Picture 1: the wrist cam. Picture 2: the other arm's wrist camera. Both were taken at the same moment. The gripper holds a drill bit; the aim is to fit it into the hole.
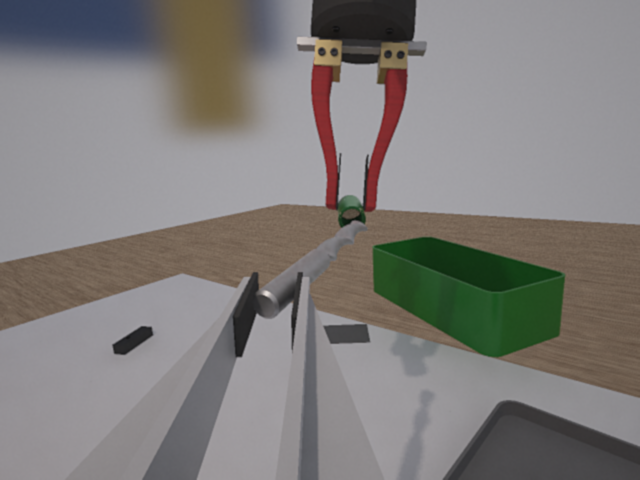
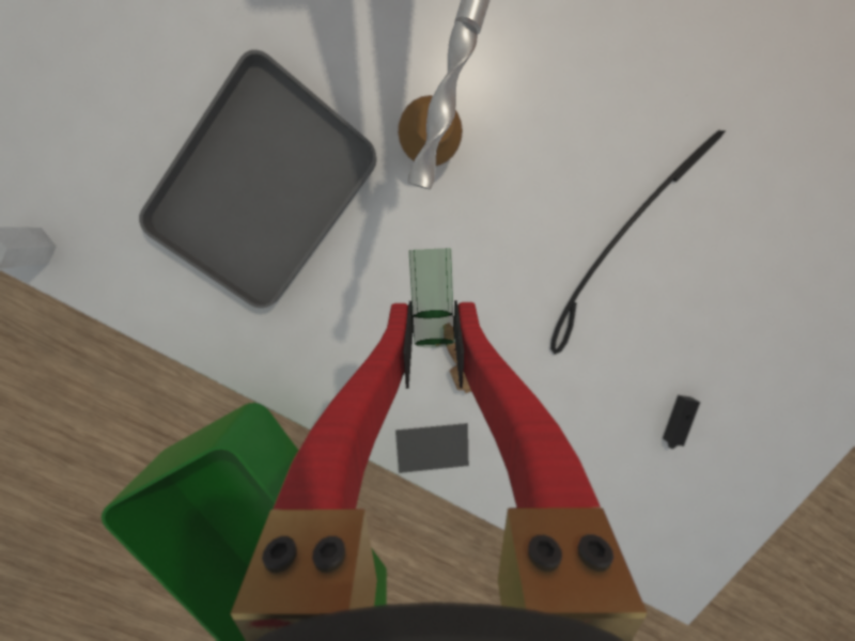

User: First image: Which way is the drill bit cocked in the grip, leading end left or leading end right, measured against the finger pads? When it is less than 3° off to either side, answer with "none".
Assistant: Right

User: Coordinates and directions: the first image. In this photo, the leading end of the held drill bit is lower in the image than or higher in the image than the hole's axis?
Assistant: Higher

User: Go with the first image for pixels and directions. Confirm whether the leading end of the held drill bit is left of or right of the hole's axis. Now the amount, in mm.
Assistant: 3 mm right

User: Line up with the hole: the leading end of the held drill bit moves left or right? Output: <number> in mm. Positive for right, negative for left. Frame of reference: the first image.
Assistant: -3
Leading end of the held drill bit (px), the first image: x=359, y=226
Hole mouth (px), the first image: x=352, y=219
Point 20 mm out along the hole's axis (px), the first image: x=353, y=228
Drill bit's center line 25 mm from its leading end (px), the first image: x=344, y=238
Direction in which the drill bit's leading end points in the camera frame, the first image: [0.39, -0.28, 0.88]
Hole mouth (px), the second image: x=429, y=248
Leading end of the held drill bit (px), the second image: x=419, y=186
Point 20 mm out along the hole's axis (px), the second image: x=427, y=195
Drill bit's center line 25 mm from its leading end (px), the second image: x=439, y=117
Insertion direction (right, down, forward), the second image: [0.05, 0.98, 0.19]
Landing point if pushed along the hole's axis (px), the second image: x=422, y=249
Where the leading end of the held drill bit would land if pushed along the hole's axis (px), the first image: x=357, y=216
